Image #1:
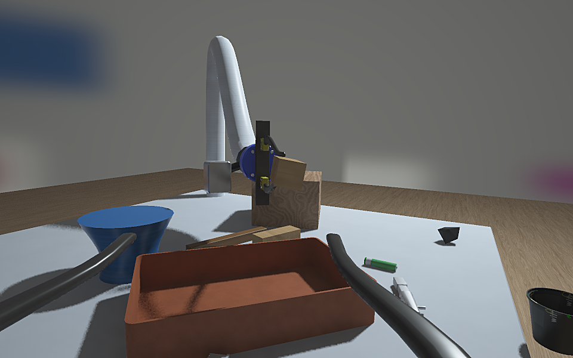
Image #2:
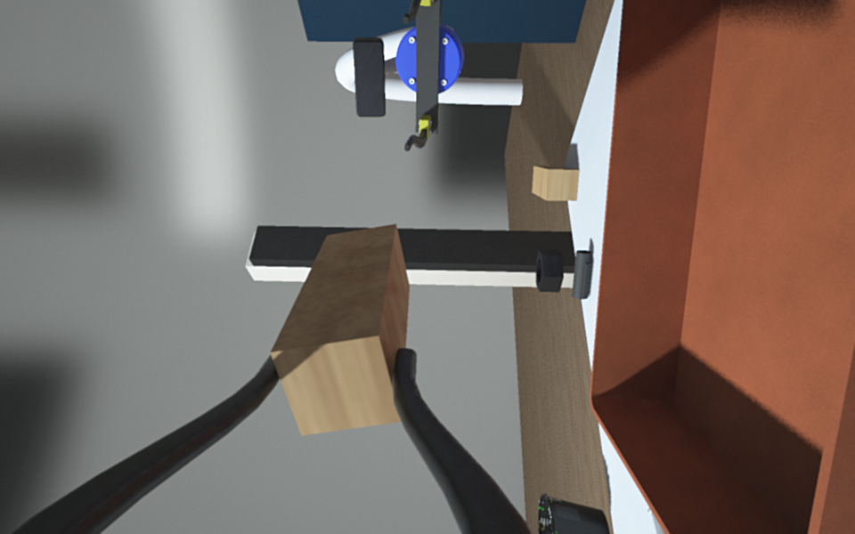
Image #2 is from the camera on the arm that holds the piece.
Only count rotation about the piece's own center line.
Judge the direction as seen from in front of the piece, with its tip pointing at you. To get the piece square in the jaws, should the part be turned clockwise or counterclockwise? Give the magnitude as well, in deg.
10 deg counterclockwise

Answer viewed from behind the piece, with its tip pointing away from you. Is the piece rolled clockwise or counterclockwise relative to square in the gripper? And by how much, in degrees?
10 deg counterclockwise
